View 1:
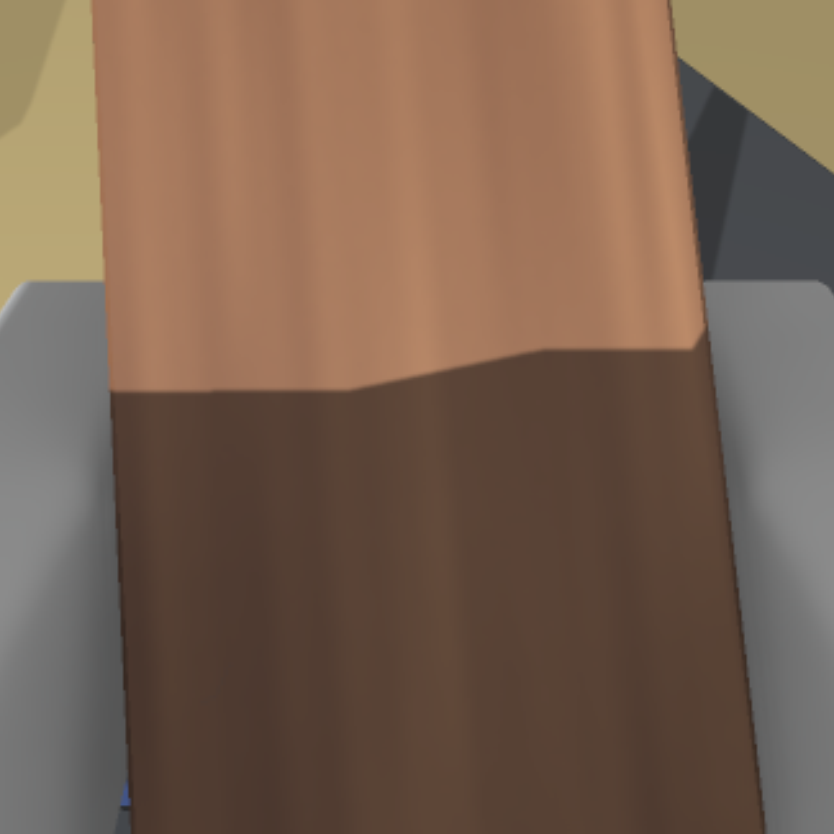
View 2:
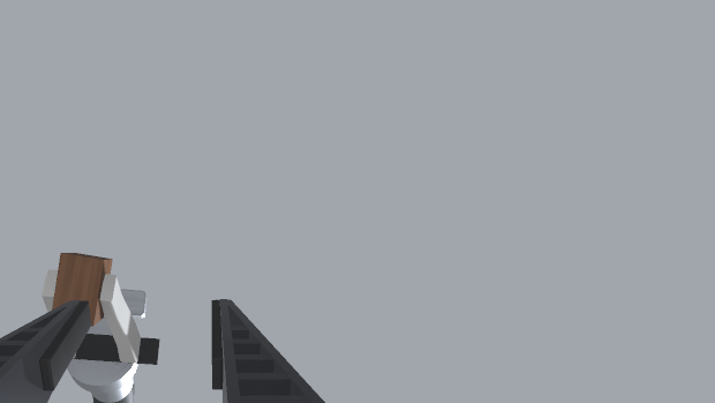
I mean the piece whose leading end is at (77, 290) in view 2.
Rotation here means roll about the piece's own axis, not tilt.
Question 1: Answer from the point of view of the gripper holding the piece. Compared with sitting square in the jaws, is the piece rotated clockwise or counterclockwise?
Counterclockwise
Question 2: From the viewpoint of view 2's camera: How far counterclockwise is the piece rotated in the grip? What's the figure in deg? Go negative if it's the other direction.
-5
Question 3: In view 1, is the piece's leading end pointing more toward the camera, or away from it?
Away
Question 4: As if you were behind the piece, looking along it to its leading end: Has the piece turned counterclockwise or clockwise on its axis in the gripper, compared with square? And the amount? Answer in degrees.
5° counterclockwise
